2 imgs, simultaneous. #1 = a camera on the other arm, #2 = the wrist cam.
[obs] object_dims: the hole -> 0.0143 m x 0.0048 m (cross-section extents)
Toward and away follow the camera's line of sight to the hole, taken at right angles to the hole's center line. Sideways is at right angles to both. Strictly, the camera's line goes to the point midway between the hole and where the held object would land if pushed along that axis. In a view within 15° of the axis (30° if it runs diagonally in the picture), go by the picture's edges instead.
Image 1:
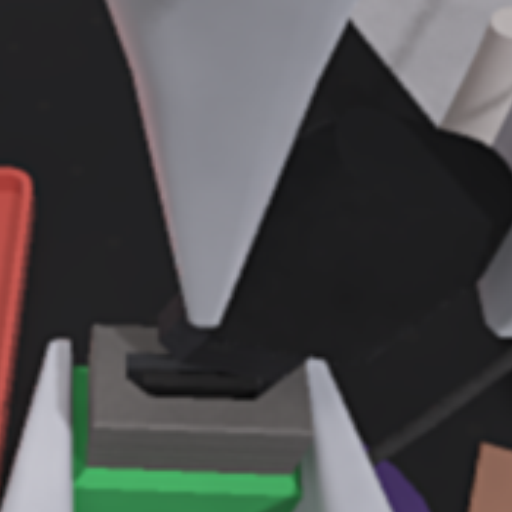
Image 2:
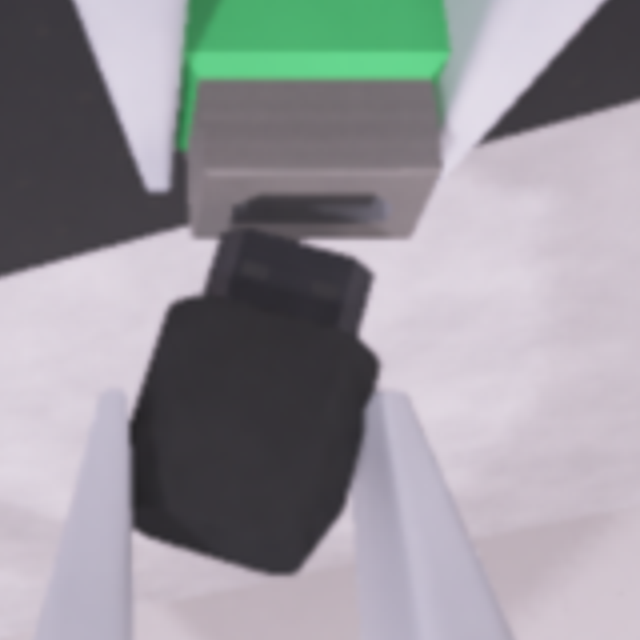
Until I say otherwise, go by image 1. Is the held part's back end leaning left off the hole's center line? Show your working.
Tip at [227, 352]
20 mm back along its center line: [355, 234]
If it were straight, that would be at [275, 217]
The difference has a component of 82.9 px right
At about 13.82 px/mm, that's 82.9 / 13.82 = 6.0 mm
Its back end leans asin(6.0 / 20) = 17° that way, so its tip points left
Answer: No

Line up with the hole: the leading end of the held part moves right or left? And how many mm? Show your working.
Tip at [227, 352], hole at [201, 376]
Gap along the axis ≈ 4.7 mm
Pushed straight in, it lands at [218, 377]
Its miss has a component of 16.6 px right
Scale that way ≈ 10.61 px/mm
Offset = 16.6 / 10.61 = 1.6 mm
Answer: 1.6 mm left

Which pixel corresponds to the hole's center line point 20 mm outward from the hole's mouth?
[240, 254]

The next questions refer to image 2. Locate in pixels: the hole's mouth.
[312, 208]

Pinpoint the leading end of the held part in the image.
[297, 253]

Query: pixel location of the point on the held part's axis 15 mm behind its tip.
[255, 398]

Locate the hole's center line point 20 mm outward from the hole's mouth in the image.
[330, 412]

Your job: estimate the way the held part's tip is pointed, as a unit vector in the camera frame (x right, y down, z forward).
[0.31, -0.87, 0.39]

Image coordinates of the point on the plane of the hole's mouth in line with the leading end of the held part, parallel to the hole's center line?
[293, 208]

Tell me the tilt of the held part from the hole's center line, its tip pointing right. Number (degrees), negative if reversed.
17

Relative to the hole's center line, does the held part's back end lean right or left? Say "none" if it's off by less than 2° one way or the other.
Left
